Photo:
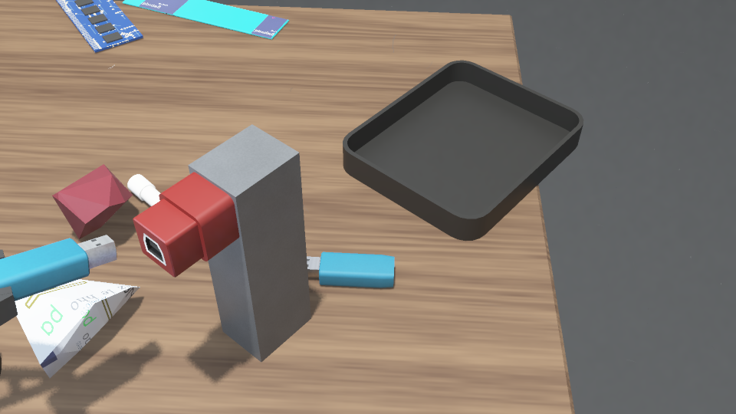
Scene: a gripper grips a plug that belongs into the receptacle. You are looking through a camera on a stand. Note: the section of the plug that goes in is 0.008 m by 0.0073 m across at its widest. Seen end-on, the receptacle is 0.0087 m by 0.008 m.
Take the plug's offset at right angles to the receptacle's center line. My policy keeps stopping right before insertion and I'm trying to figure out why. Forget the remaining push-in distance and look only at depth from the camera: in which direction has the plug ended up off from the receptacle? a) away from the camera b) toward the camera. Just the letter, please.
a
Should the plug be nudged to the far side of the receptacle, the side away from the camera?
No
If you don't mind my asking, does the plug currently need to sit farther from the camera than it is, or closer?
closer
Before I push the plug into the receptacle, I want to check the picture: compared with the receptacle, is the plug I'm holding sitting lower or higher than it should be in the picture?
higher
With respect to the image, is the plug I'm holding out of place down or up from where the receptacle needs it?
up
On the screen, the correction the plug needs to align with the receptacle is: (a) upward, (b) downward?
(b) downward
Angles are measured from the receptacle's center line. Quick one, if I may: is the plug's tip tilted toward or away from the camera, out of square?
Away
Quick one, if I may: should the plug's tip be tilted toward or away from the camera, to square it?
Toward
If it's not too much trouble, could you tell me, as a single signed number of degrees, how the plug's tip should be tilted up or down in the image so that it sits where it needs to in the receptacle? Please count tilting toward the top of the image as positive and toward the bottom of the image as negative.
+15.2°
